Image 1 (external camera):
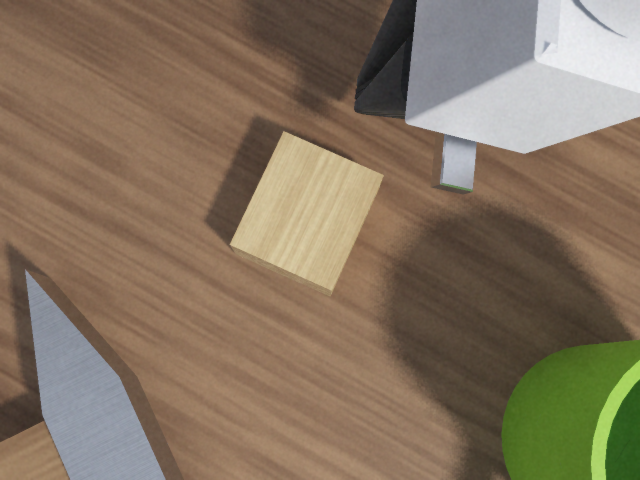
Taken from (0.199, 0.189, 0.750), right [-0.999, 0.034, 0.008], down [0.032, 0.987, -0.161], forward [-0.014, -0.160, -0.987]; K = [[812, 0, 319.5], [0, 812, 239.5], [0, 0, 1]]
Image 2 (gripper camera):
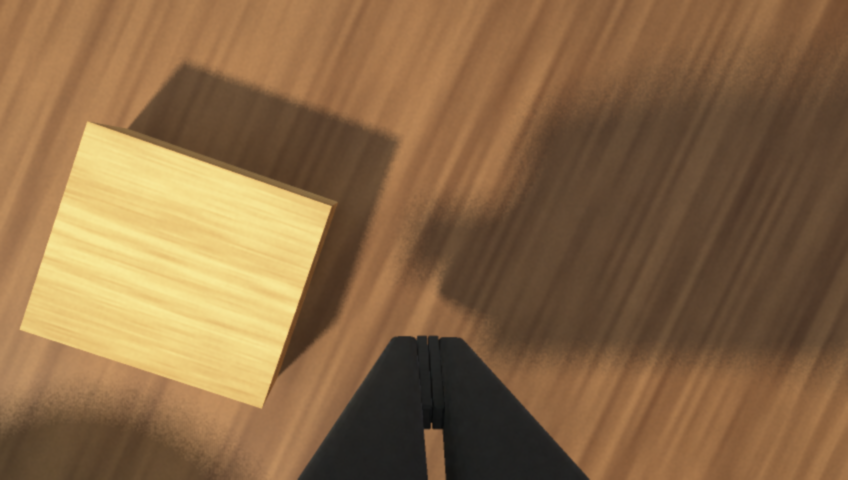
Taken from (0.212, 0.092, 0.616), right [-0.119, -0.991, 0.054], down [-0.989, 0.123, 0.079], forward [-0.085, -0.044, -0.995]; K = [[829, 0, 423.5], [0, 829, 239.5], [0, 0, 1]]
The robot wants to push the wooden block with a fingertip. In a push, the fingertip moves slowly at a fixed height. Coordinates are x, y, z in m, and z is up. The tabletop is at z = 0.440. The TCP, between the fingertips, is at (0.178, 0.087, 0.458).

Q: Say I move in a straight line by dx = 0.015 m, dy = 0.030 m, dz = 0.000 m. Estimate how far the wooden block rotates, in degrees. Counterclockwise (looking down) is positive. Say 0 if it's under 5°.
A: 0
